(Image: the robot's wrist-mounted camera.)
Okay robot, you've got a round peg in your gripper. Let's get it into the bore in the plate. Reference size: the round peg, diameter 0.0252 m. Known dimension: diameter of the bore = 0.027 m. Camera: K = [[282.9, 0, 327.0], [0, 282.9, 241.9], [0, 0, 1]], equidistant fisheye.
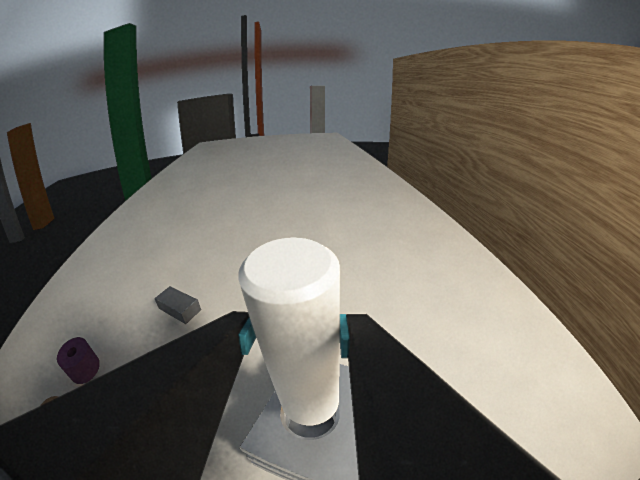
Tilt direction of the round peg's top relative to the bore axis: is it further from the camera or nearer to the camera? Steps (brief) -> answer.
Tip at [310, 401]
50 mm back along its center line: [298, 333]
If it were straight, that would be at [304, 327]
The difference has a component of 6.0 px nearer to the camera
At about 2.36 px/mm, that's 6.0 / 2.36 = 2.5 mm
Its top leans asin(2.5 / 50) = 3° that way, so its tip points further from the camera
Final answer: nearer
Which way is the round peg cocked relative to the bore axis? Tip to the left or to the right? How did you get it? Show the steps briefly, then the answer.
Tip at [310, 401]
50 mm back along its center line: [298, 333]
If it were straight, that would be at [304, 327]
The difference has a component of 6.2 px to the left
At about 3.23 px/mm, that's 6.2 / 3.23 = 1.9 mm
Its top leans asin(1.9 / 50) = 2° that way, so its tip points to the right
Final answer: right
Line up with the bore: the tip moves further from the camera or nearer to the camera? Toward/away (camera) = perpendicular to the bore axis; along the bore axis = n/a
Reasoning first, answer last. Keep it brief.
Tip at [310, 401], bore at [309, 413]
Gap along the axis ≈ 25.4 mm
Pushed straight in, it lands at [312, 423]
Its miss has a component of 9.7 px nearer to the camera
Scale that way ≈ 1.67 px/mm
Offset = 9.7 / 1.67 = 5.8 mm
Final answer: further
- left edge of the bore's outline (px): [284, 415]
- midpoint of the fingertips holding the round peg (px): [298, 322]
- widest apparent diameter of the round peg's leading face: 48 px
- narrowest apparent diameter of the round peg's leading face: 41 px
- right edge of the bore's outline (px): [335, 411]
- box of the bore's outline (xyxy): [284, 392, 335, 436]
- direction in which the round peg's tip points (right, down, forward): [0.03, 0.84, 0.55]
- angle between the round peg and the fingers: 66°
